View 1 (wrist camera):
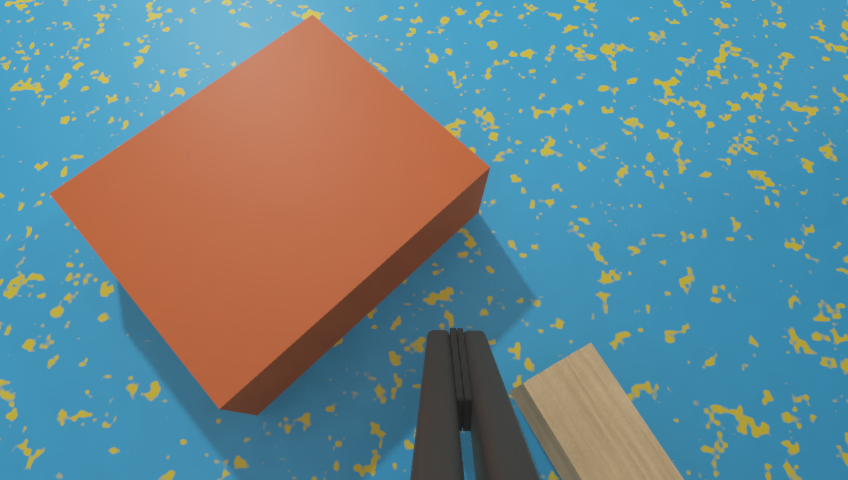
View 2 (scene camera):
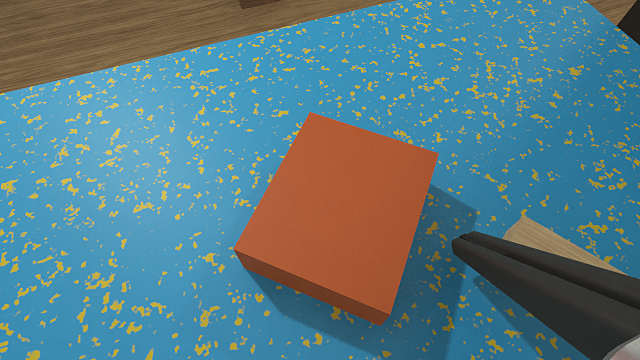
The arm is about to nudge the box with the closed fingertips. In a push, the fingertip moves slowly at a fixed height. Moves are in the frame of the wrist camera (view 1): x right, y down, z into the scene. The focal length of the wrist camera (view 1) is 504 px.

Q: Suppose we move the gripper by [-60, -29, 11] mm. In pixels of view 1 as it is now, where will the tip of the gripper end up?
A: [254, 238]

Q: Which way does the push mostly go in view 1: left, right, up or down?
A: left

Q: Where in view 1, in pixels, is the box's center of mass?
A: [286, 203]

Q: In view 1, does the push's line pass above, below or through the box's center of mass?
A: Below it

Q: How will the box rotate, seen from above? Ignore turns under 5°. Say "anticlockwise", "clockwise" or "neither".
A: clockwise
